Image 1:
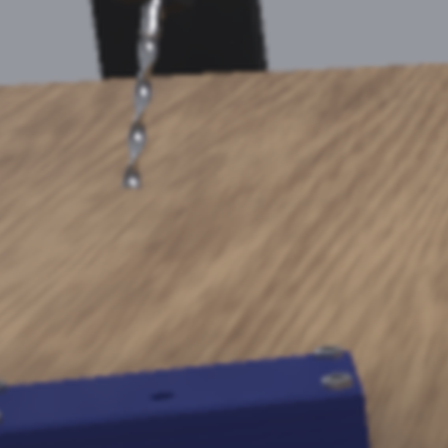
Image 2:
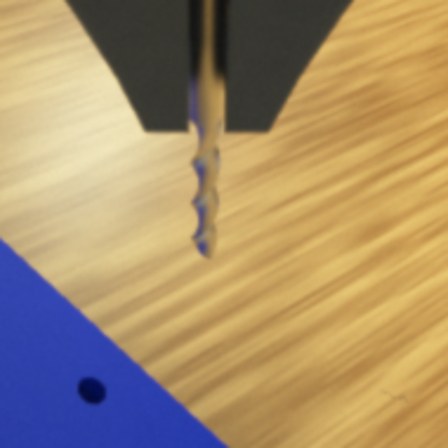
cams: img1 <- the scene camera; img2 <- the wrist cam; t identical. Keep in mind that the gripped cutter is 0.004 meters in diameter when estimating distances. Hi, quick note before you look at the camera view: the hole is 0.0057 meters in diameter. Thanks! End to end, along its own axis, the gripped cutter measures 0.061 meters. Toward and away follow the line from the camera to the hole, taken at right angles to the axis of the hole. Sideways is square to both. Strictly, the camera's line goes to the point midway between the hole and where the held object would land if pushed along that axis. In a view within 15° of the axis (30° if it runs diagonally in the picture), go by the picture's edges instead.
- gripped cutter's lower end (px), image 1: (130, 188)
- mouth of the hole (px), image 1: (162, 396)
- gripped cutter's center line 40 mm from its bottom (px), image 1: (153, 9)
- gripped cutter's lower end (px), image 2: (203, 248)
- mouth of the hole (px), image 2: (92, 390)
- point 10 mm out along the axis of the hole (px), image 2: (111, 364)
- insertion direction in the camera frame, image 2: [-0.41, 0.42, 0.81]
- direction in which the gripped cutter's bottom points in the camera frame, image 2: [0.01, 0.31, 0.95]
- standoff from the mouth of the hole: 47 mm
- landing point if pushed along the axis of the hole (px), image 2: (93, 394)
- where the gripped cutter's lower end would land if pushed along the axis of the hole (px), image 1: (158, 396)

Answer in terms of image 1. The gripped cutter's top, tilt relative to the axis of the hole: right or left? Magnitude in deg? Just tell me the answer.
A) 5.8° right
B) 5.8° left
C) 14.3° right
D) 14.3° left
C

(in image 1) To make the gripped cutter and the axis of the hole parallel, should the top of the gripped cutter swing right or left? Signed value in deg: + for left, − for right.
14.3

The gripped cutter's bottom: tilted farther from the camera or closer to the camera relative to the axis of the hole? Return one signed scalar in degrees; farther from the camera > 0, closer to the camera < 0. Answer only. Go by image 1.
-22.9

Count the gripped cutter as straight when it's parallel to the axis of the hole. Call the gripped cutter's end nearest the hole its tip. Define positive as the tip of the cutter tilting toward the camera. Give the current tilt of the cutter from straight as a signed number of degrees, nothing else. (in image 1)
22.9
